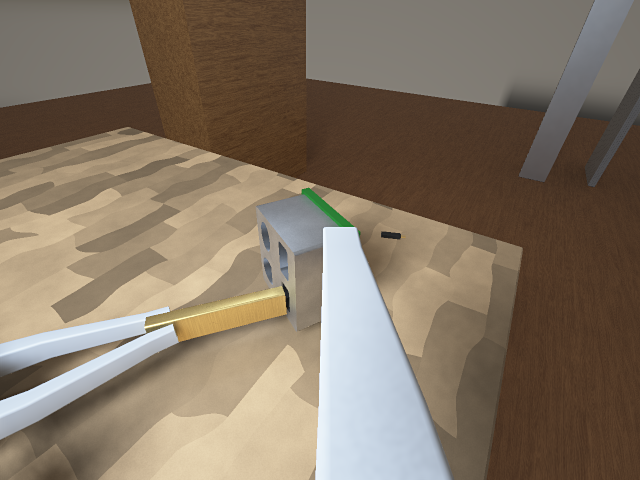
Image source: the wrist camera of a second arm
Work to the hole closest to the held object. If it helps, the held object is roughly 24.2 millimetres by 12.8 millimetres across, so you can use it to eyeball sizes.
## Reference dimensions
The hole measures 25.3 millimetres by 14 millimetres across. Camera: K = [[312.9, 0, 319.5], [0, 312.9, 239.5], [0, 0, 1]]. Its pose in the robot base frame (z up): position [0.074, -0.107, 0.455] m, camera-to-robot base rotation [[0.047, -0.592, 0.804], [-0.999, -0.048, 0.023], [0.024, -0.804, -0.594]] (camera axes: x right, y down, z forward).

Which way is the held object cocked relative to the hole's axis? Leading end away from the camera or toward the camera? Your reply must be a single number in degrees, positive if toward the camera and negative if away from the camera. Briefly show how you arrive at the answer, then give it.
If it were straight, the held object would be seen about 75° from end-on
It's seen about 82° from end-on
Its back end leans 82 - 75 = 7° away from the camera, so its leading end points toward the camera
Answer: 7

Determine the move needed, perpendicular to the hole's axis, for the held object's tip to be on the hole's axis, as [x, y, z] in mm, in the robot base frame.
[-0.1, -0.1, 3.5]

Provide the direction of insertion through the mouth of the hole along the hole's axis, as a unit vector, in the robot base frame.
[0.54, -0.84, 0.00]

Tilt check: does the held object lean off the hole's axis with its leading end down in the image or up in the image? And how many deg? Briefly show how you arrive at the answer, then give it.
Leading end at [284, 300]
50 mm back along its center line: [225, 314]
If it were straight, that would be at [228, 322]
The difference has a component of 8.2 px up in the image
At about 1.22 px/mm, that's 8.2 / 1.22 = 6.7 mm
Its back end leans asin(6.7 / 50) = 8° that way, so its leading end points down in the image
Answer: Down, 8°
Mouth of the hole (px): [285, 296]
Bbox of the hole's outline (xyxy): [281, 281, 289, 311]
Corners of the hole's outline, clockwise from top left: [281, 281], [288, 291], [289, 311], [282, 301]
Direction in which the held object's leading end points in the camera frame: [0.94, -0.18, 0.29]
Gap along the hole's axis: 1.5 mm
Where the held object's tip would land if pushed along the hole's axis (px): [285, 299]
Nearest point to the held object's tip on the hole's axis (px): [284, 297]
